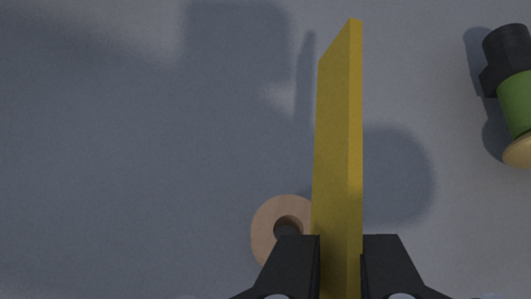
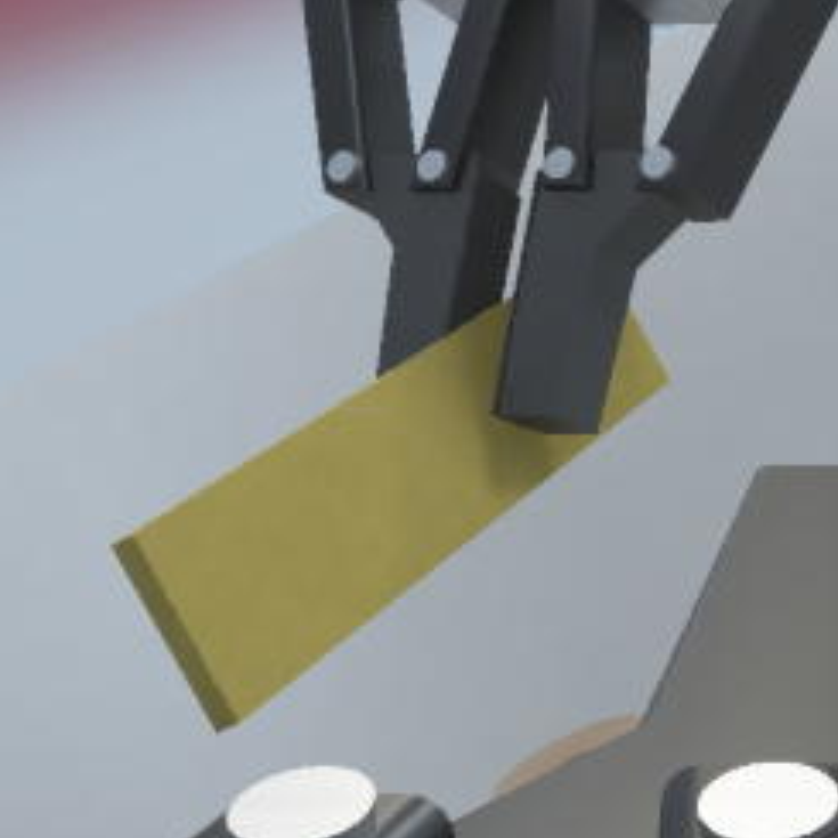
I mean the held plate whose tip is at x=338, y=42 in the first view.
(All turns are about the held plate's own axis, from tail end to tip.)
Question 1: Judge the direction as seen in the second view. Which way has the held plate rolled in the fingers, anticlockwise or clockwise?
Anticlockwise

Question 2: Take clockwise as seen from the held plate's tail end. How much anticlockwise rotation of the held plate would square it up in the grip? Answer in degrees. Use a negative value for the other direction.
24

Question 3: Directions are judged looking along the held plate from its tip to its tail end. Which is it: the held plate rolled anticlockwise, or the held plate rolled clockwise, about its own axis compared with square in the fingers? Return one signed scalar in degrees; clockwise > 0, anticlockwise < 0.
-24

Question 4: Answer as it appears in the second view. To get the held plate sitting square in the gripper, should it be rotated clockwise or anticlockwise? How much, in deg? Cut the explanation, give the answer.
Clockwise, 24°
